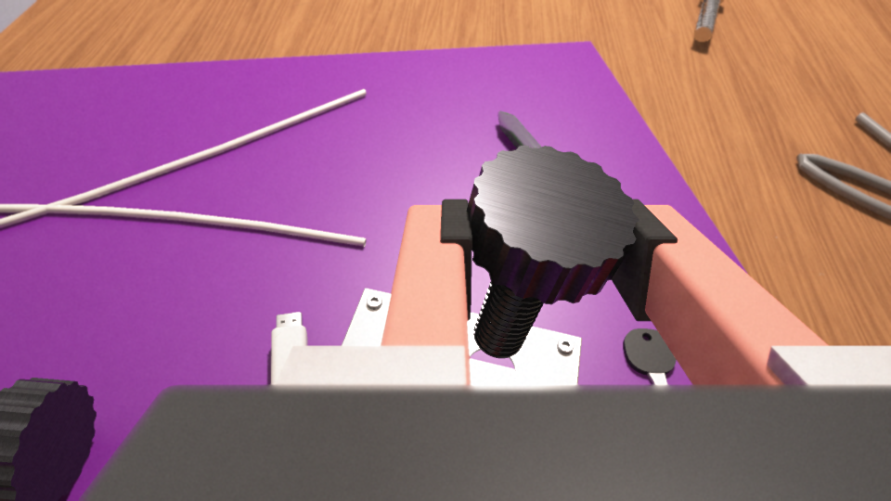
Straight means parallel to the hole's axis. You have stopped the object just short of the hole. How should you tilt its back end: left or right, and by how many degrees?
Left, 5°
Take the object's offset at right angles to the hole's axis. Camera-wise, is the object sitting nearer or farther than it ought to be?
farther
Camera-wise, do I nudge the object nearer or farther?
nearer
